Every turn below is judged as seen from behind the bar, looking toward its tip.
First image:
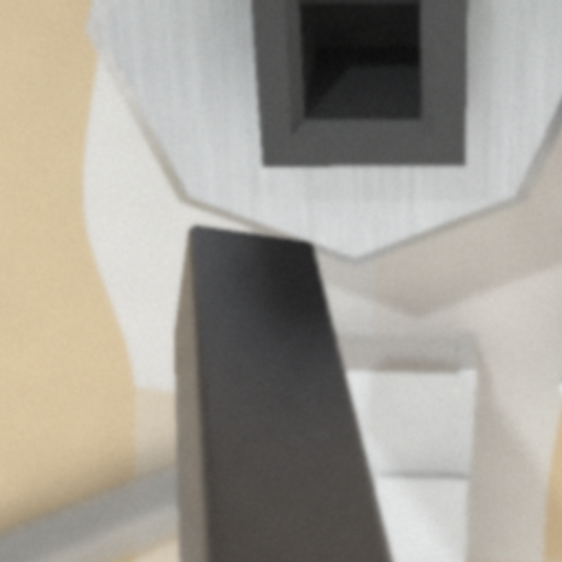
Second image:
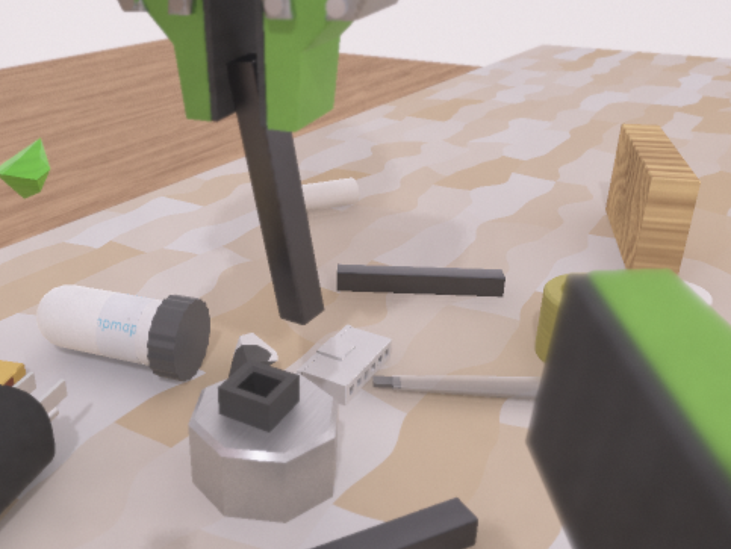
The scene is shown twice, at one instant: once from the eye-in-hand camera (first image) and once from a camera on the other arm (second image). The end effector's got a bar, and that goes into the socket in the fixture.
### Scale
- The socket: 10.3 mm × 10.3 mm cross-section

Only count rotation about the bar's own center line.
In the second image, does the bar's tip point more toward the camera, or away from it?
away

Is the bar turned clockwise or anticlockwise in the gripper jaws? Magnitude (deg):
clockwise, 13°
